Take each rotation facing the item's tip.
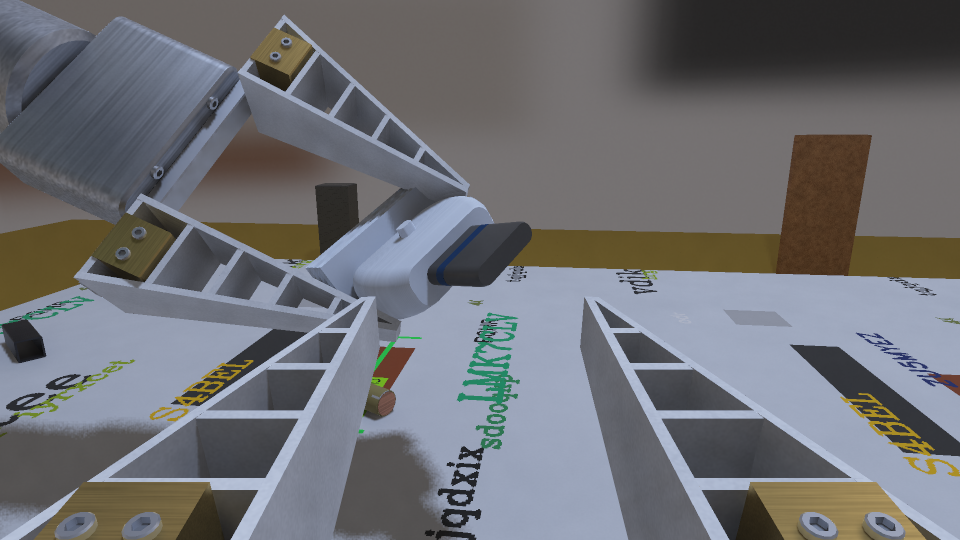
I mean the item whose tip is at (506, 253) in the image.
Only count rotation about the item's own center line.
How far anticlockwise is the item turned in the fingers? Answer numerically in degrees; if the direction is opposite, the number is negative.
-17.7

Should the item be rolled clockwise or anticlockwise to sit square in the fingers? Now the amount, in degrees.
17.7° anticlockwise
